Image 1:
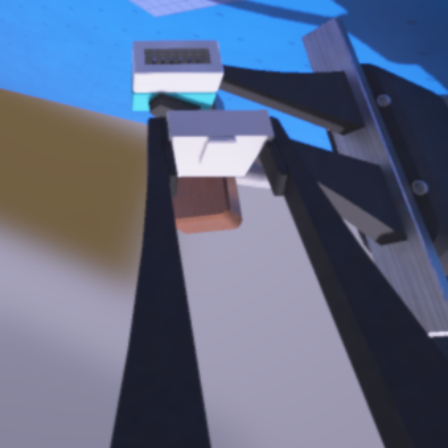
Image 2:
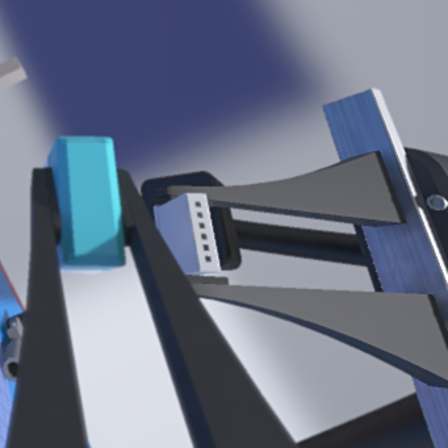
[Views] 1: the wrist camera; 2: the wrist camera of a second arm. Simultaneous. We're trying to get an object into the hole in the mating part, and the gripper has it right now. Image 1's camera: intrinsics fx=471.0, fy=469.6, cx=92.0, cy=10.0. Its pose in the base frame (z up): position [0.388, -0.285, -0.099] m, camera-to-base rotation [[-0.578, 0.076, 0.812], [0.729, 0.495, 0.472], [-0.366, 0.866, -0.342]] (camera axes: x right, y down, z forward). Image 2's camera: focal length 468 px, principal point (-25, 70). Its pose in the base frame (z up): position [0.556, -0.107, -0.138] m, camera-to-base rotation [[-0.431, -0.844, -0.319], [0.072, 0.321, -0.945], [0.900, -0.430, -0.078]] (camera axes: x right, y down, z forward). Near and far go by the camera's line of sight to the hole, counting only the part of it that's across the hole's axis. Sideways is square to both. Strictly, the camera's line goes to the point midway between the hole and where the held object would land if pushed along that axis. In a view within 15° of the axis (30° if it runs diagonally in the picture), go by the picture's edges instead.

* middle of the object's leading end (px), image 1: (202, 165)
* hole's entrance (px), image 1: (177, 56)
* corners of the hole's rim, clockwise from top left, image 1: (143, 48), (208, 48), (211, 63), (145, 64)
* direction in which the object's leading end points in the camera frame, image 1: [0.03, 0.62, 0.78]
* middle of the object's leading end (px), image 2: (202, 231)
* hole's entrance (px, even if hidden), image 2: (68, 216)
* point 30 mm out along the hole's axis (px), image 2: (50, 234)
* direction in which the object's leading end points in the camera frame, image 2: [0.00, -0.45, -0.90]
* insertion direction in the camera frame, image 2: [0.00, -0.45, -0.90]
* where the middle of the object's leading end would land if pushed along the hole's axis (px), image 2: (210, 228)
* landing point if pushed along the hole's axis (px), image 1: (200, 171)
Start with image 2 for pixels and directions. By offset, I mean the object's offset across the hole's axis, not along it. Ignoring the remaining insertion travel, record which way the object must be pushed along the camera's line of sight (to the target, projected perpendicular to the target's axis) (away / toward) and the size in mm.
Toward, 28.7 mm
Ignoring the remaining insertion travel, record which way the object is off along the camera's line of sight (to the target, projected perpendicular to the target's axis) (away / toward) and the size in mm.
Away, 28.7 mm
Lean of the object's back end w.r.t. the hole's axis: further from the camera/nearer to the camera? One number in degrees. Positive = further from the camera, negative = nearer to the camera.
0.0
